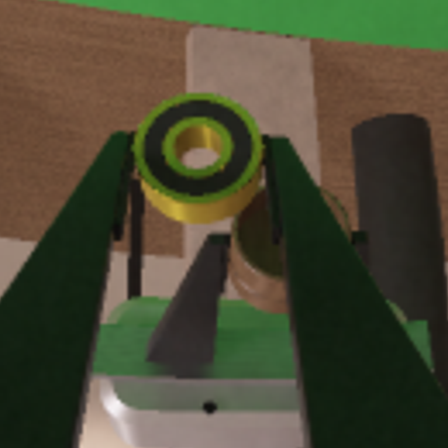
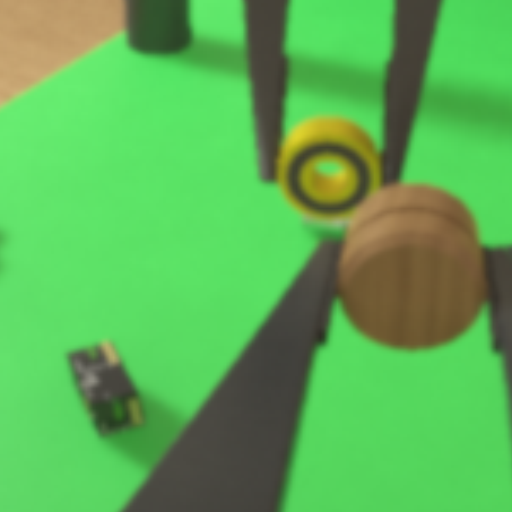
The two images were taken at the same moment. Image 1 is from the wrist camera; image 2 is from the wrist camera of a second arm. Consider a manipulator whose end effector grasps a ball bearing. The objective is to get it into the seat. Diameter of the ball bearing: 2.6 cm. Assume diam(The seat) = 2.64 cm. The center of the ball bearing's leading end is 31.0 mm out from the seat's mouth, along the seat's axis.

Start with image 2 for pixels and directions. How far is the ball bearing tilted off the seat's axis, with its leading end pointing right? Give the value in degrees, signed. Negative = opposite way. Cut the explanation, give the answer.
4
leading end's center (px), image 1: [200, 168]
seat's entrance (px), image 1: [291, 229]
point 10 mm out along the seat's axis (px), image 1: [295, 212]
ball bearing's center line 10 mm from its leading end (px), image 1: [198, 148]
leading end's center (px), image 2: [328, 179]
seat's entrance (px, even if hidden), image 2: [413, 240]
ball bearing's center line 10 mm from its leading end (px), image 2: [330, 160]
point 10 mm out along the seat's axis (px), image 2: [414, 219]
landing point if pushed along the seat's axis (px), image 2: [313, 235]
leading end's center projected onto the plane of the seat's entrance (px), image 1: [199, 228]
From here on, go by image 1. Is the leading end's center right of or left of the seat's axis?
left
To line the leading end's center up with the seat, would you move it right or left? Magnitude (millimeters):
right, 22.0 mm
